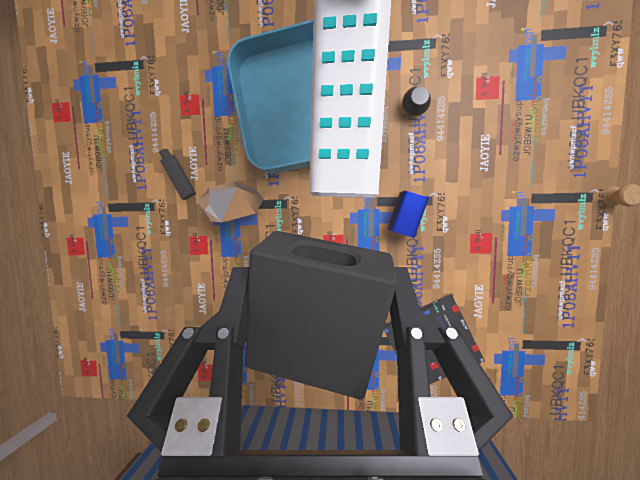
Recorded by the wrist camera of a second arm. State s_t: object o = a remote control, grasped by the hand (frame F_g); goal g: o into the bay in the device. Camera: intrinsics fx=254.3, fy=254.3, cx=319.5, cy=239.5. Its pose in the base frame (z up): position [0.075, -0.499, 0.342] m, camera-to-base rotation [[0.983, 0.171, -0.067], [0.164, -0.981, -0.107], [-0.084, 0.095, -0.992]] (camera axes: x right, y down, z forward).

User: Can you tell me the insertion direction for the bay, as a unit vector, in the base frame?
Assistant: [0.00, -0.97, -0.25]

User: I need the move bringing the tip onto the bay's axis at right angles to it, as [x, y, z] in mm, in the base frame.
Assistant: [-4.3, 0.0, -0.1]

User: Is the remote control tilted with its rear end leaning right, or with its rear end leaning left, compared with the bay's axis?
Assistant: left

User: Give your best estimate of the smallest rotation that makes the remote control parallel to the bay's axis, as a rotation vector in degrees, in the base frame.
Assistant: [12, 2, -7]

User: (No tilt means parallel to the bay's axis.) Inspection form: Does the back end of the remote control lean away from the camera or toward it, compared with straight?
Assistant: The back end leans 11.8° away from the camera.

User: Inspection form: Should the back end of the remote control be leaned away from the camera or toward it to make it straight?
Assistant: The back end should be leaned 11.8° toward the camera.

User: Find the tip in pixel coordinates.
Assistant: (343, 197)

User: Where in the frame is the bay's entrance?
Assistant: (324, 251)

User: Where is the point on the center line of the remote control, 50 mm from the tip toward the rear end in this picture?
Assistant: (348, 75)

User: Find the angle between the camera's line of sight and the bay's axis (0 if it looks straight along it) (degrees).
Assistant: 66.8 deg

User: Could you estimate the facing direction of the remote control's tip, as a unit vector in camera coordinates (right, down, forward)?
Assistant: [-0.03, 0.99, 0.15]

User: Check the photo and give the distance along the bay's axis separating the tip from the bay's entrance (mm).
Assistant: 28 mm

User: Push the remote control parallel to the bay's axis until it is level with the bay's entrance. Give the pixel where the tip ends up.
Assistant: (333, 253)

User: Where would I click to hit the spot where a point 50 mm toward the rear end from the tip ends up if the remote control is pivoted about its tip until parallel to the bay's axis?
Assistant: (365, 66)

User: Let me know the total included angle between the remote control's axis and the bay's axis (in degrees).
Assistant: 13.7 deg
